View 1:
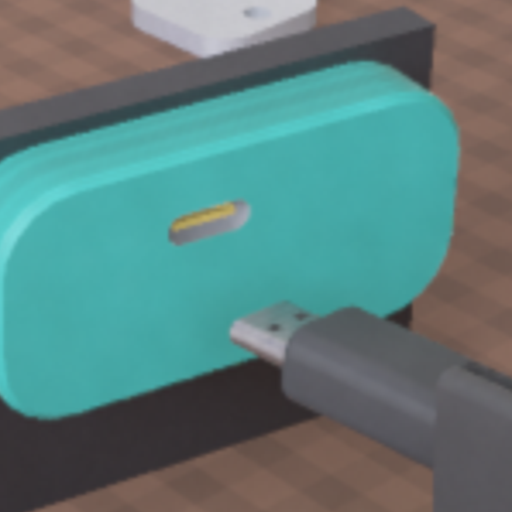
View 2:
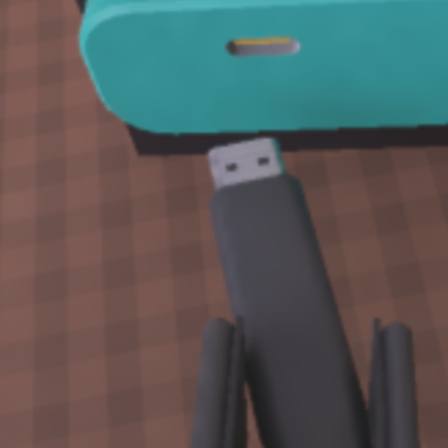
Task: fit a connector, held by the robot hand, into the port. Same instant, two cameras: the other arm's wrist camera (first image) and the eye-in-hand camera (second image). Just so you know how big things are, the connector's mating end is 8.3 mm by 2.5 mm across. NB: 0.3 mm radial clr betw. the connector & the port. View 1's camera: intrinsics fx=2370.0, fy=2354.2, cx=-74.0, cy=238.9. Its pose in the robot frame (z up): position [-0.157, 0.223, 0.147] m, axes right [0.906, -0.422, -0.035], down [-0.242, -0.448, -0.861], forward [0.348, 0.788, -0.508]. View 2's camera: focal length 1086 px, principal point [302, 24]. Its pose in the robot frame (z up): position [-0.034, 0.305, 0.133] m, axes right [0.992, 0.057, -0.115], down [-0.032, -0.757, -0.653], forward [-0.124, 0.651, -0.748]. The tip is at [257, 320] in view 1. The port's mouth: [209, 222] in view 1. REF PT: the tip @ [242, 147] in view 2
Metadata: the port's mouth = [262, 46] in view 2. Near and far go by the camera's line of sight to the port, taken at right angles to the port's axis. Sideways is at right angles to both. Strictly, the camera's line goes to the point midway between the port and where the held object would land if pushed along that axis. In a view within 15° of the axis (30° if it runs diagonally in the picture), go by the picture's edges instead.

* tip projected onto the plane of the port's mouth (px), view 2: [249, 67]
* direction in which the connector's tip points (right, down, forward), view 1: [-0.67, -0.34, 0.66]
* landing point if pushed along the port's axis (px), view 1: [189, 262]

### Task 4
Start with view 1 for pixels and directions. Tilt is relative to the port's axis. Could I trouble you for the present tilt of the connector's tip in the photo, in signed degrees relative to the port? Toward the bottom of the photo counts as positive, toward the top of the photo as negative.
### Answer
+12°

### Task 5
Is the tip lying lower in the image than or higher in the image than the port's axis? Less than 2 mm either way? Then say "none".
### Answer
lower

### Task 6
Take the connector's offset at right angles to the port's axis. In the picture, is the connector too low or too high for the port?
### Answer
It's too low in the picture.
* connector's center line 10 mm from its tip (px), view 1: [345, 362]
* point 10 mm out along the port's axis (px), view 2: [256, 114]
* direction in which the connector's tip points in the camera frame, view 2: [-0.24, -0.70, 0.67]

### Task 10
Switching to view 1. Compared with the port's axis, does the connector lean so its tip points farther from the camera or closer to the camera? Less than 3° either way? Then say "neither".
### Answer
closer
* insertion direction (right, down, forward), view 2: [0.04, -0.76, 0.65]
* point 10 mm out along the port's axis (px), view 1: [267, 270]

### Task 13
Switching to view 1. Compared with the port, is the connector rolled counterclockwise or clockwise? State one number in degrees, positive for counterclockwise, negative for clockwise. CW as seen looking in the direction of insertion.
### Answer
-7

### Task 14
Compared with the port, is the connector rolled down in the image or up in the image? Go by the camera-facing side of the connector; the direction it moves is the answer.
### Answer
up
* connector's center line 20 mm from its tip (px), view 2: [281, 300]
